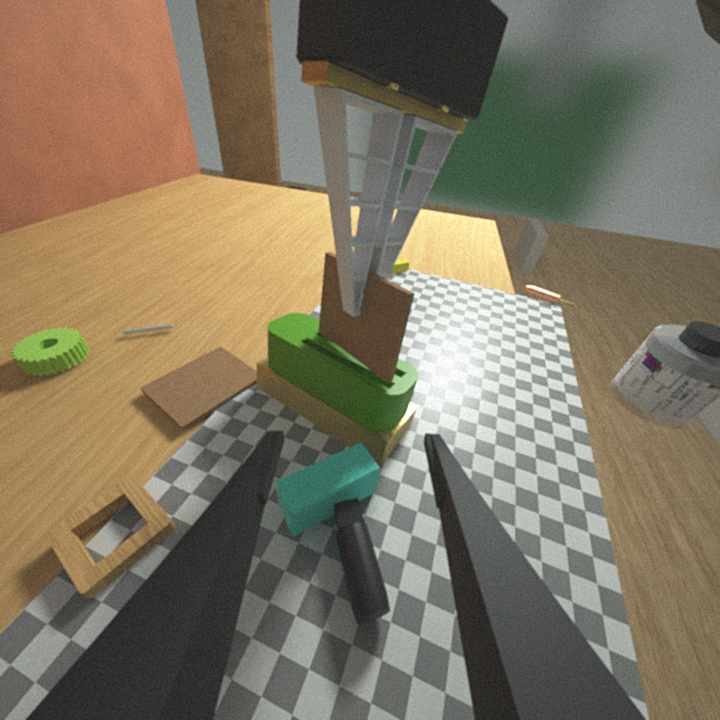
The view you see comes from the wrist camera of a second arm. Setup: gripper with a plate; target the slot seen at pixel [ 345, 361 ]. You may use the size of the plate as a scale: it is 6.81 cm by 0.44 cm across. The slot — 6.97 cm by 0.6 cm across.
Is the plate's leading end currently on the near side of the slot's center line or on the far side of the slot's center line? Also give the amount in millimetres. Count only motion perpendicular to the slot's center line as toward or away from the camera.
Far side, 4.2 mm
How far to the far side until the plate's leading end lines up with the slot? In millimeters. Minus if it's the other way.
-4.2
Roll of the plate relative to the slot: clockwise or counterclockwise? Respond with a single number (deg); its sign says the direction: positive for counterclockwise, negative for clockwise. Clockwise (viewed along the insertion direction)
-14.2
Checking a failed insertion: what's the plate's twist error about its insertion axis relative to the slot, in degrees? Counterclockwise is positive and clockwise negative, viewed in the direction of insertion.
-14.2°
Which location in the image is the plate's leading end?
(352, 354)
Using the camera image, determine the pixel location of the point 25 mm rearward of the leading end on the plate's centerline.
(357, 319)
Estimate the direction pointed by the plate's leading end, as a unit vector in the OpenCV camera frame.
[-0.14, 0.83, 0.54]
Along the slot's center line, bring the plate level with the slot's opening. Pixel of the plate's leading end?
(351, 358)
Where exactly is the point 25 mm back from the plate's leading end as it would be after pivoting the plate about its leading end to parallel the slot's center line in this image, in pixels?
(358, 319)
